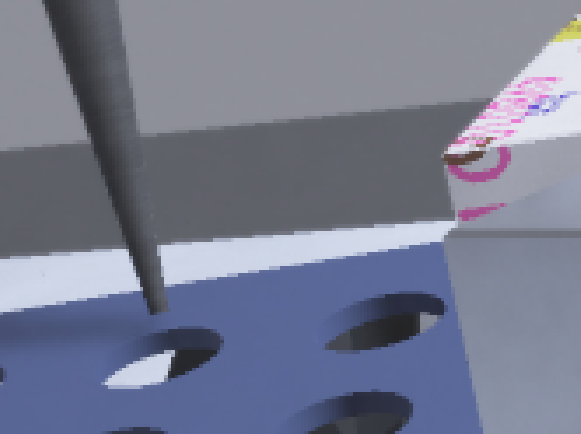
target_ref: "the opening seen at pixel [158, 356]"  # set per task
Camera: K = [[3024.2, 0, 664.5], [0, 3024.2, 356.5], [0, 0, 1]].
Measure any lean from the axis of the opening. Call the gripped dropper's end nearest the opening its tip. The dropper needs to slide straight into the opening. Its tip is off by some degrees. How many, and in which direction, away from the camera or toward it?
20 degrees, toward the camera.

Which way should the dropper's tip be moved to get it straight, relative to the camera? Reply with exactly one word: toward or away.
away

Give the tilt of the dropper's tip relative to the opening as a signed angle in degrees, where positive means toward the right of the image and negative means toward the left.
-2°

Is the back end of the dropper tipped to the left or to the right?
right

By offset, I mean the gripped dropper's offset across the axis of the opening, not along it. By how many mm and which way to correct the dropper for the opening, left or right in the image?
1.6 mm left

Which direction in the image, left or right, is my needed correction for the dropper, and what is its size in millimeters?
Left, 1.6 mm

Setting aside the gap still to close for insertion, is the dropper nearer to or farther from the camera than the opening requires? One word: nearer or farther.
farther
